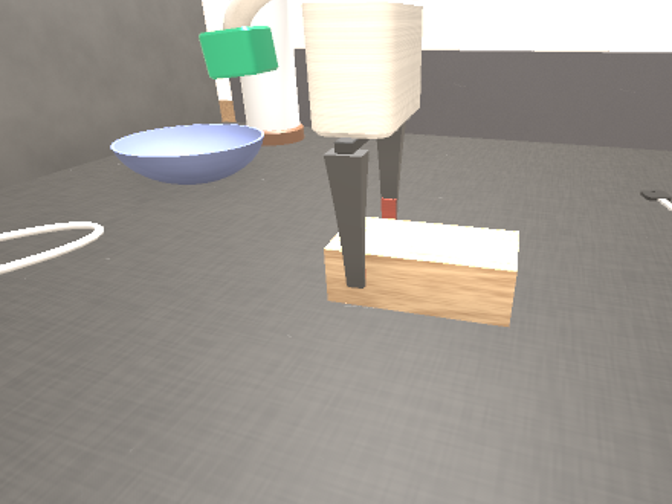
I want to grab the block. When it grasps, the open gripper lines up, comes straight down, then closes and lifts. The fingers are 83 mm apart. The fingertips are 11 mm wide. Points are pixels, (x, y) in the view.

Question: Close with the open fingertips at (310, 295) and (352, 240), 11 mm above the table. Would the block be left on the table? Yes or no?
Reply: Yes
